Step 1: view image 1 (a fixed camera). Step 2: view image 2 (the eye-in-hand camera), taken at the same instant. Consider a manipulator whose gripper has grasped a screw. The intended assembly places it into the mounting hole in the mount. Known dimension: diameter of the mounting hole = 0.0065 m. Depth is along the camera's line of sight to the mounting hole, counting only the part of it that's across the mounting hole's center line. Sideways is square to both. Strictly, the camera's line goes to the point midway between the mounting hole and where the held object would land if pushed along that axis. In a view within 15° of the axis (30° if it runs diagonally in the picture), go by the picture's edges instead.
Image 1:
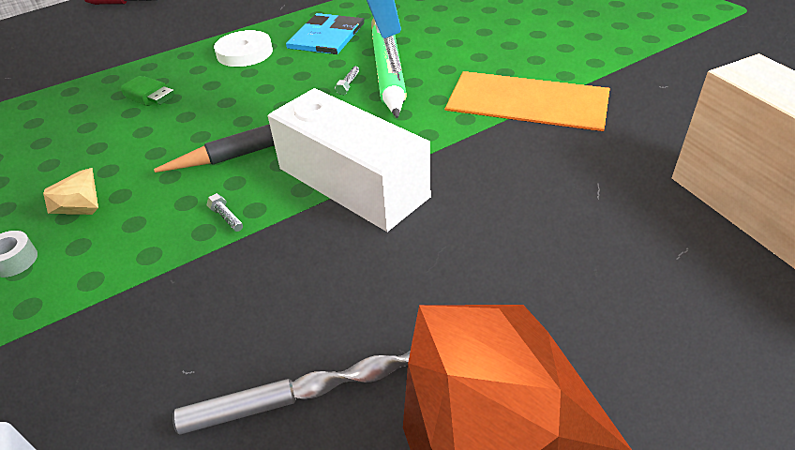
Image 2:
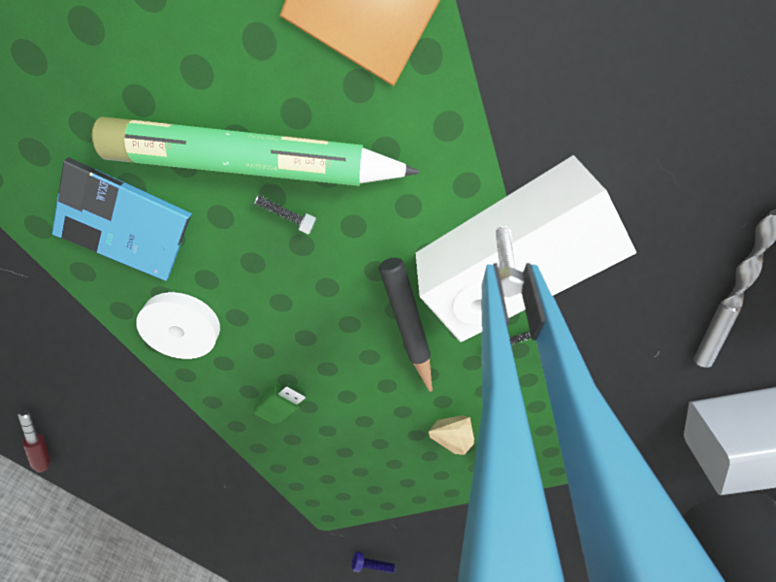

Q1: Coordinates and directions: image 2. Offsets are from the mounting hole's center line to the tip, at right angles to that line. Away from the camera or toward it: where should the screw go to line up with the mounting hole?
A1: Away from it

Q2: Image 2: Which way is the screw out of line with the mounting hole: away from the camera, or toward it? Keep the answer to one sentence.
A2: It is out of line toward the camera.

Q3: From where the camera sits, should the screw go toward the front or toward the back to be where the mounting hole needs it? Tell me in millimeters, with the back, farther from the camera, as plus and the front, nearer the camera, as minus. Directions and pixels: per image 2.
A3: +39.2 mm

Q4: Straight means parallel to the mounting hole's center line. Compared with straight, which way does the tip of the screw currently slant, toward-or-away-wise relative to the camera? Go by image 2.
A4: Toward the camera

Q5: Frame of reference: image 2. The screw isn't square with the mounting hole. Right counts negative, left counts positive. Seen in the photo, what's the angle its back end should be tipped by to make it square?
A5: -9°

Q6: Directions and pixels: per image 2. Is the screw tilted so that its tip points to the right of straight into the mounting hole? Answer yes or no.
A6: yes

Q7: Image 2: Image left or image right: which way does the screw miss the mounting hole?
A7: Image right
